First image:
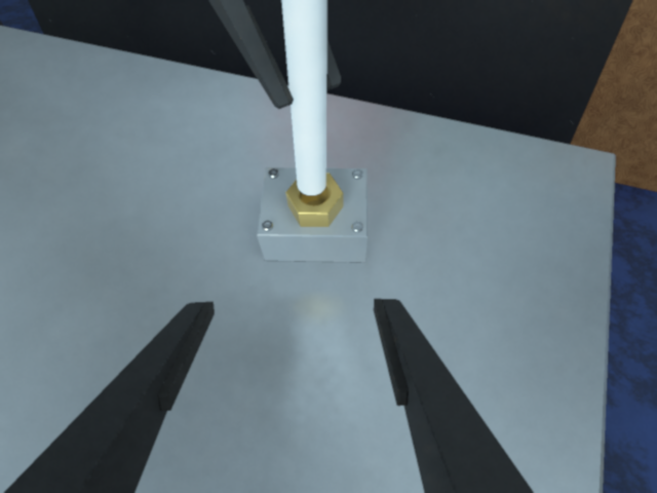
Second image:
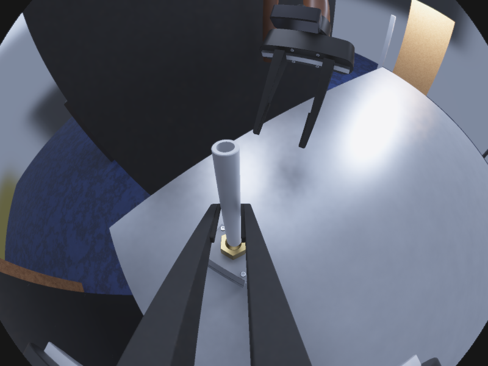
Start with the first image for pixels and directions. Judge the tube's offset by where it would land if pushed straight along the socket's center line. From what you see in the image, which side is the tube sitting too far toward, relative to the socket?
The left
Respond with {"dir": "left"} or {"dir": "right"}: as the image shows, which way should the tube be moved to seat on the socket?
{"dir": "right"}
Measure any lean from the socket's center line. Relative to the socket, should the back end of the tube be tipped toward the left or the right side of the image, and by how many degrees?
Toward the left side, 2 degrees
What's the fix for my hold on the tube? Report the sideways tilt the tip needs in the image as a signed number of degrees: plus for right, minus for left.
2°
